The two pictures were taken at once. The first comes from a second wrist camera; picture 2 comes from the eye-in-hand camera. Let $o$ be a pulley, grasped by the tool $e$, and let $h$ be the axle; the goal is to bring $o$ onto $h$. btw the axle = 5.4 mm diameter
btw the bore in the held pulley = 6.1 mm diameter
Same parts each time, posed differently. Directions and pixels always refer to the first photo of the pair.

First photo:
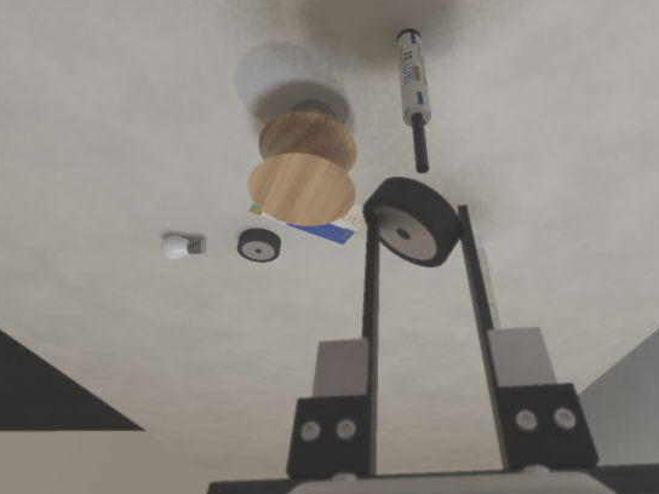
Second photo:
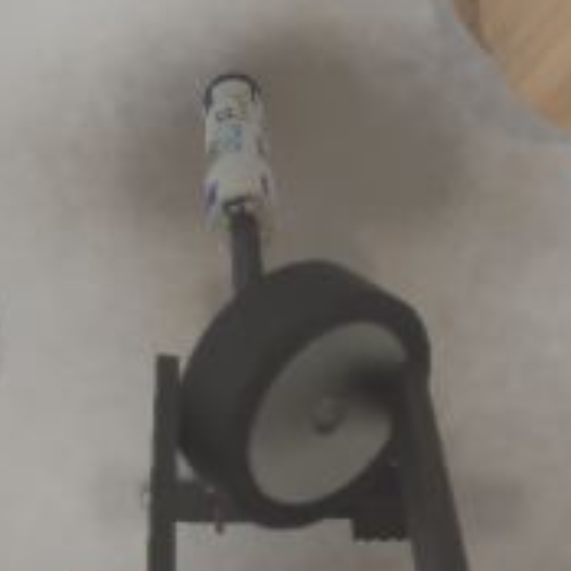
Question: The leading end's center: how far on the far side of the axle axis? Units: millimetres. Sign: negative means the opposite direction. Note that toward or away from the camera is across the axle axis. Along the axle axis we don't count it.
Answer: 1.3

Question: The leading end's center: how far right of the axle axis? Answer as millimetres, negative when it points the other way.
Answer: -2.7

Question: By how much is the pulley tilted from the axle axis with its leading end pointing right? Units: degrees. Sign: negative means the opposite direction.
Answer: 34
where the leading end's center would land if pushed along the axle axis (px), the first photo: (416, 172)

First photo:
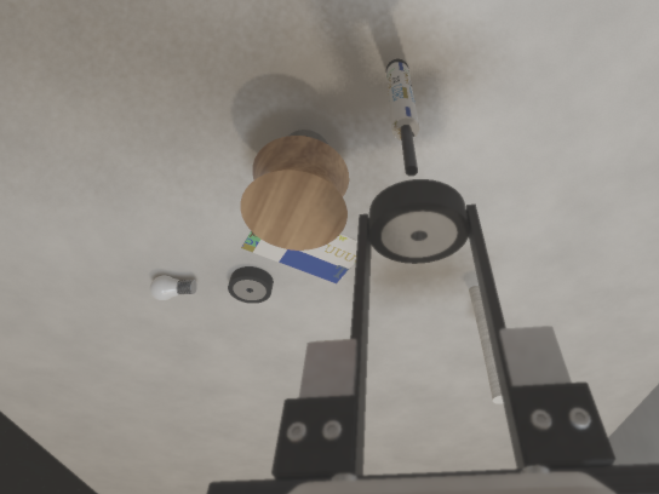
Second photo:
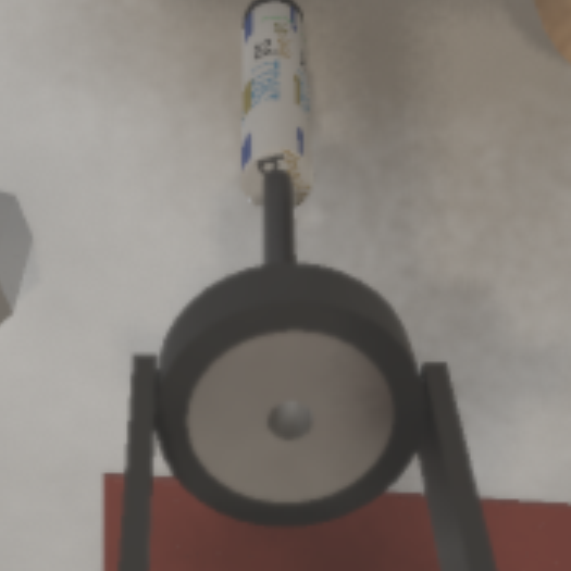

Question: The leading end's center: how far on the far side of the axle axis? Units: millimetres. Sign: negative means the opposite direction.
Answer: 2.3

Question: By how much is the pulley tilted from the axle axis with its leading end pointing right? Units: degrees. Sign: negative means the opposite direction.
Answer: 2
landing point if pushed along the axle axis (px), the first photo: (412, 175)

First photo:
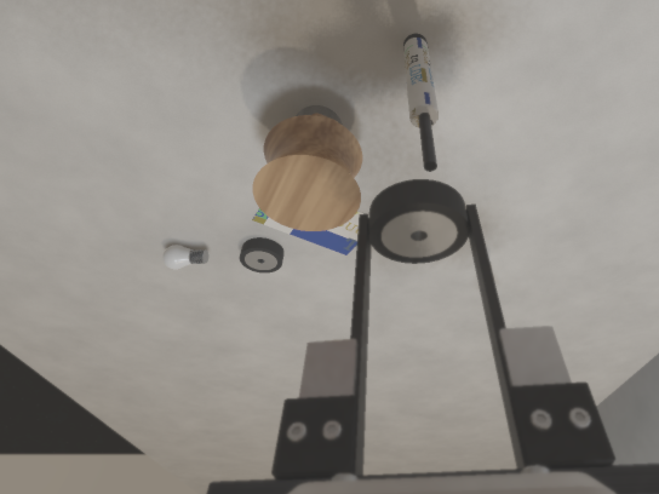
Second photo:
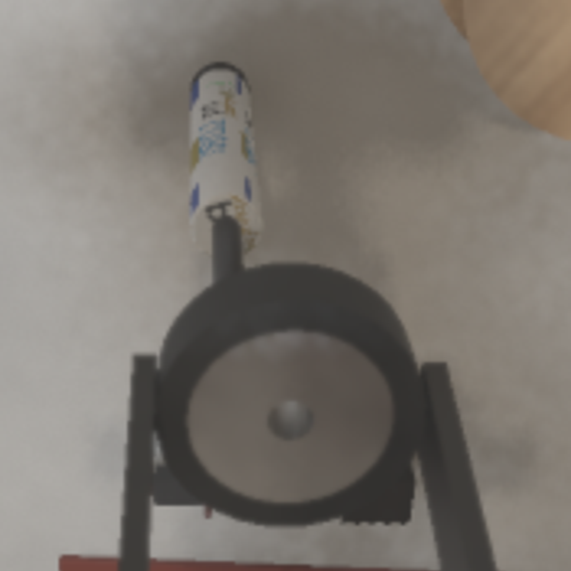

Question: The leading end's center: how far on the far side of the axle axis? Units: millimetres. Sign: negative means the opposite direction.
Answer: 4.1

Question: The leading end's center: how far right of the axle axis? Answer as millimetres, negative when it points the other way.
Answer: -6.9
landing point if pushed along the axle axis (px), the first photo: (414, 176)

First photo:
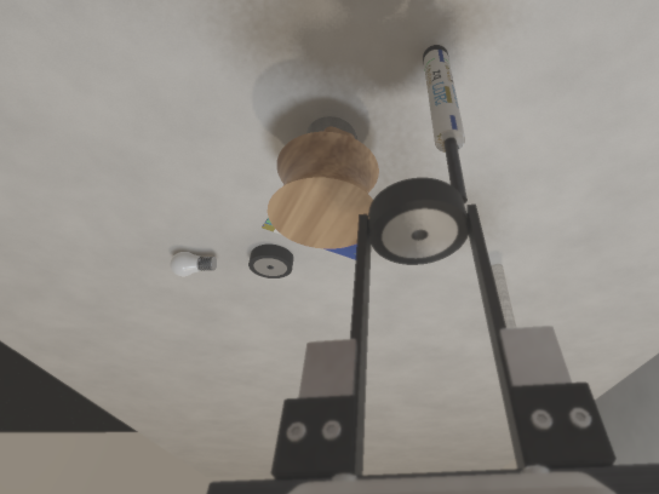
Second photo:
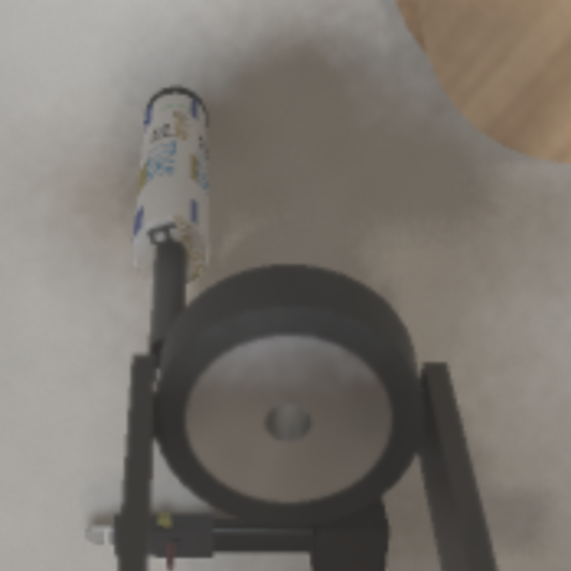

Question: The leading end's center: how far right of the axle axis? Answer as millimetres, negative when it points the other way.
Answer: -16.8

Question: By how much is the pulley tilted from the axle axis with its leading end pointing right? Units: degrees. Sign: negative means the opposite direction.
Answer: -3
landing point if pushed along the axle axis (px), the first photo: (415, 203)
